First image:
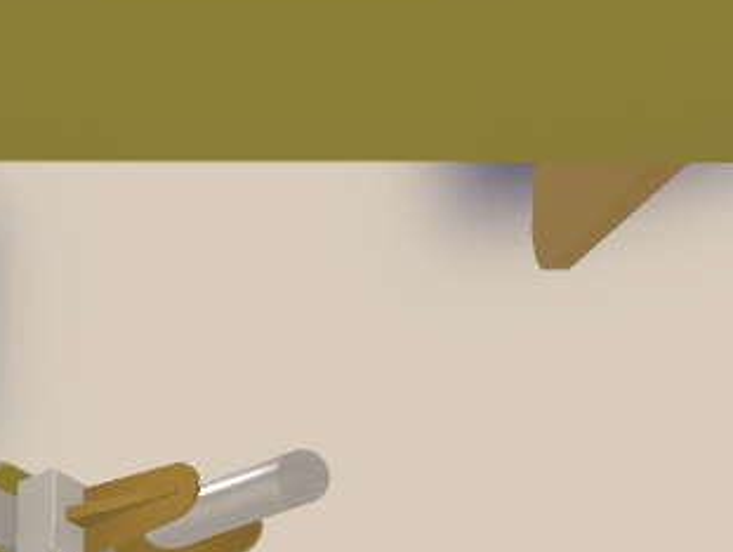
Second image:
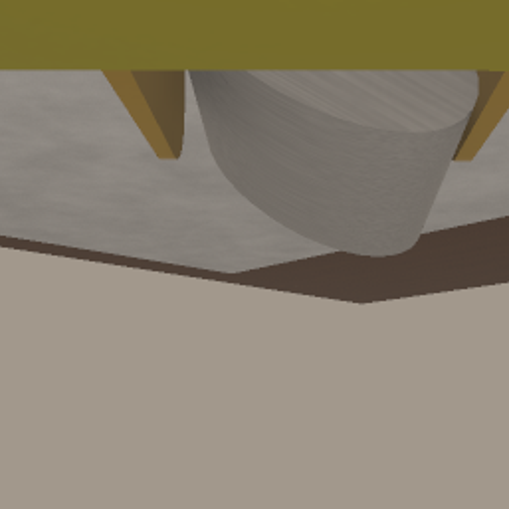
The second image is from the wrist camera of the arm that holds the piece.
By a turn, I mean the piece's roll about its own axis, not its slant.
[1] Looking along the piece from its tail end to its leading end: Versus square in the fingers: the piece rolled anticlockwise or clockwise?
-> clockwise
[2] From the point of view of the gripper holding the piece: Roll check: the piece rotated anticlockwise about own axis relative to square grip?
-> no
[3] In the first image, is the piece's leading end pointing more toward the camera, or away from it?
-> toward
